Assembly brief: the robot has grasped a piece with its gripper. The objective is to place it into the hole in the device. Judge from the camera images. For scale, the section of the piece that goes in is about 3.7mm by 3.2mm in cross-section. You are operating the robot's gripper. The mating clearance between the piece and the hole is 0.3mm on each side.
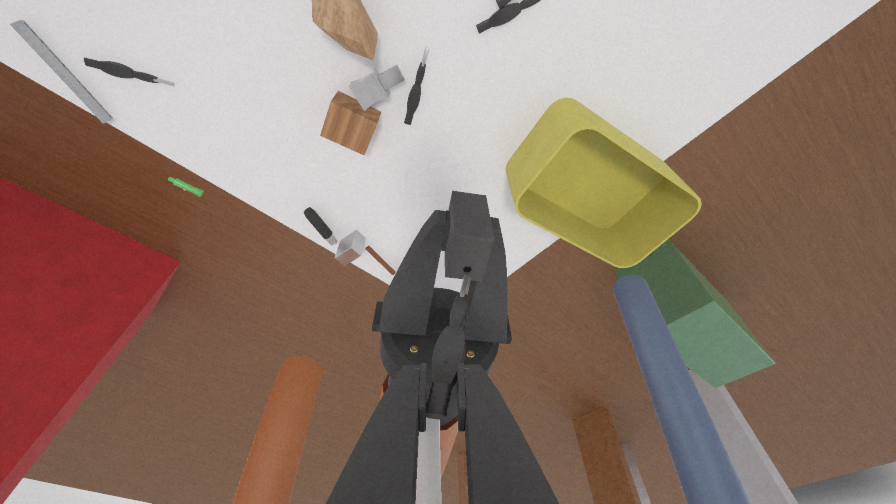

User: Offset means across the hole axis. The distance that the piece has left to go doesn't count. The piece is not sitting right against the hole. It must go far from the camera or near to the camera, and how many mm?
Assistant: Near to the camera, by 1.4 mm.
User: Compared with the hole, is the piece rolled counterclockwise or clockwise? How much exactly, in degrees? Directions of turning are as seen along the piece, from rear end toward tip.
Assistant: Hard to tell from this view: probably between 4° counterclockwise and 44° counterclockwise. I'd look again from closer, or from another side.
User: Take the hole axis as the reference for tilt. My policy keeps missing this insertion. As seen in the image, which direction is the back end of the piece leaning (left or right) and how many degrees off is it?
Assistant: Left, 11 degrees
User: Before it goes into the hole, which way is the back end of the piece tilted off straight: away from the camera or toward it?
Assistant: The back end is tilted 3° toward the camera.
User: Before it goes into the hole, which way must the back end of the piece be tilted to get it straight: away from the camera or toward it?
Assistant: The back end must be tilted 3° away from the camera.
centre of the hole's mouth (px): [467, 269]
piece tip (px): [467, 277]
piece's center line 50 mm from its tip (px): [446, 367]
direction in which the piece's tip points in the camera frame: [0.19, -0.58, 0.79]
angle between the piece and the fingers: 12°
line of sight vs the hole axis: 41°
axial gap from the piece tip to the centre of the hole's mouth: 3.9 mm
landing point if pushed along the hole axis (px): [466, 271]
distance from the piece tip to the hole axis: 1.4 mm
